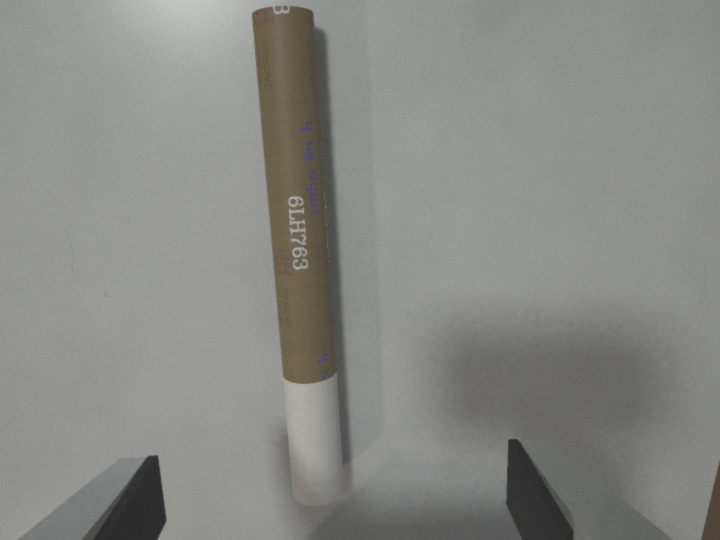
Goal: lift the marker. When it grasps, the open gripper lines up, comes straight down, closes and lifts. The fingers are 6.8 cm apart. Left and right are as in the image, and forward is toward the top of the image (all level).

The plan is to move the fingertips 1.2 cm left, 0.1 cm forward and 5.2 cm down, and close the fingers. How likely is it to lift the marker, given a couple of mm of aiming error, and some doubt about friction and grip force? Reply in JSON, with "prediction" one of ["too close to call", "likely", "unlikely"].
{"prediction": "too close to call"}
